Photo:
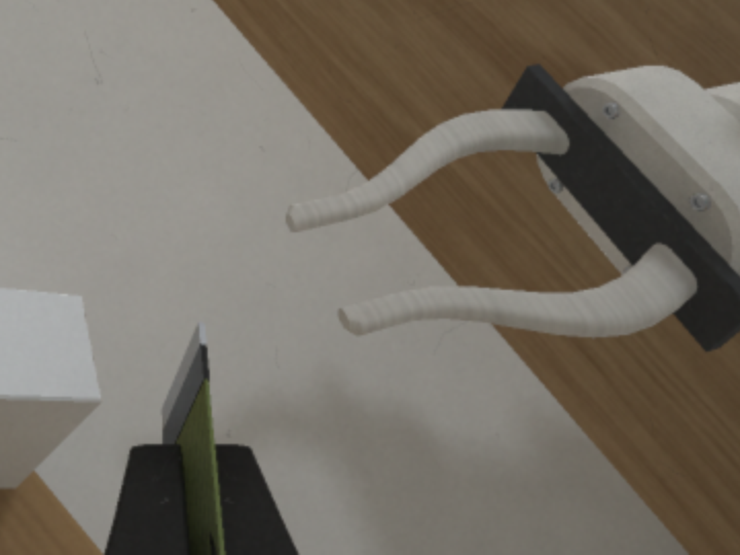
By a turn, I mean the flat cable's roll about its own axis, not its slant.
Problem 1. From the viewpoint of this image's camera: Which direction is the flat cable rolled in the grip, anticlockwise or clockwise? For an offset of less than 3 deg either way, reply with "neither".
Clockwise
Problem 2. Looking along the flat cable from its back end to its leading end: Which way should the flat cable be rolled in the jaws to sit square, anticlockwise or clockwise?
Anticlockwise
